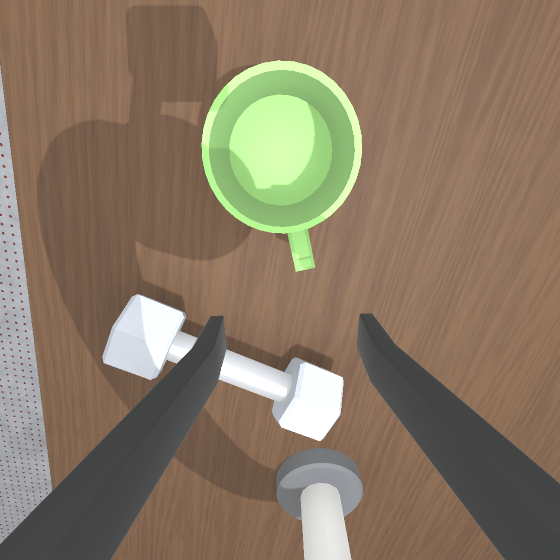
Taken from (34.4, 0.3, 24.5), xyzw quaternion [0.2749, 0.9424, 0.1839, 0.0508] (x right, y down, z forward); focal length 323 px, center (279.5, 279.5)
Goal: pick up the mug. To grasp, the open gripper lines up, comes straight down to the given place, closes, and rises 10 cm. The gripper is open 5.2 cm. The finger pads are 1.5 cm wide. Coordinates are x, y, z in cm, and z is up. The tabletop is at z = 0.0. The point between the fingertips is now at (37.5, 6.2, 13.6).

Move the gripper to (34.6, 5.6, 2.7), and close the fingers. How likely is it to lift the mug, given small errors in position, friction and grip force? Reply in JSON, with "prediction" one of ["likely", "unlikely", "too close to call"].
{"prediction": "too close to call"}
